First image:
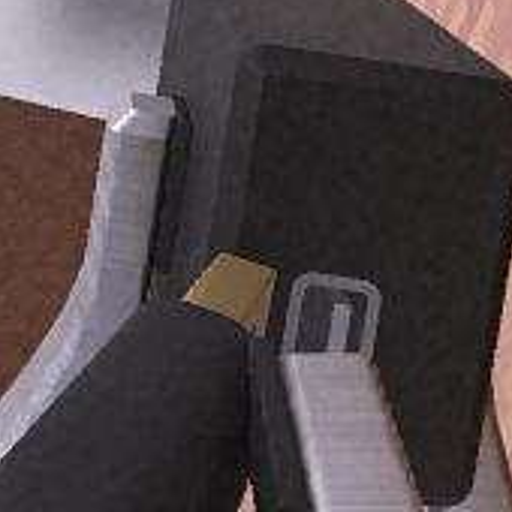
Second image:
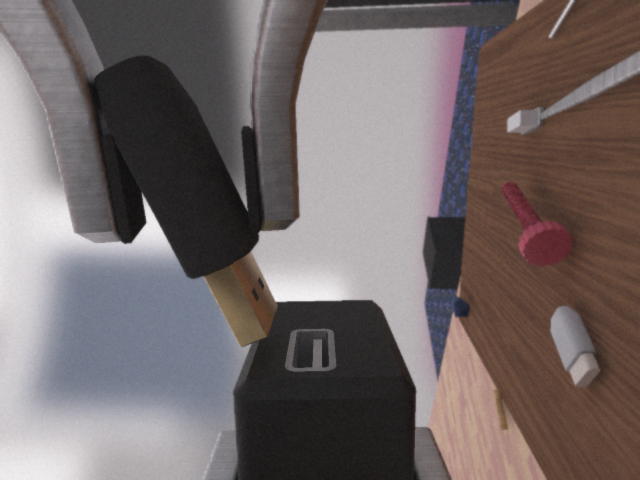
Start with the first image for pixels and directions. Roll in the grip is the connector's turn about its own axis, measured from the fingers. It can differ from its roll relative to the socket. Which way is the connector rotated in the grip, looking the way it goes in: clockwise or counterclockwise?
clockwise
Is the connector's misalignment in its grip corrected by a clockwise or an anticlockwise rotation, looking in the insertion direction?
Anticlockwise
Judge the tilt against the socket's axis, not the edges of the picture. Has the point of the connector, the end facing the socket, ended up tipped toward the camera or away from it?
Away from it
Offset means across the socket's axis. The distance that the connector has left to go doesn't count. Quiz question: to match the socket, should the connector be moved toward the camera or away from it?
Away from it
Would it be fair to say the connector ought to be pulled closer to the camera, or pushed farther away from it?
pushed
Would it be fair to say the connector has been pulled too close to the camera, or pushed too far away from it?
pulled
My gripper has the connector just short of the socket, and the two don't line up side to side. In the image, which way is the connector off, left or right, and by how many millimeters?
Left, 6 mm
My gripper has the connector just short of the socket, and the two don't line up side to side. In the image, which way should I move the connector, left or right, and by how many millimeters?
Right, 6 mm
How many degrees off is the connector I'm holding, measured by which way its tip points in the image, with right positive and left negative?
21°
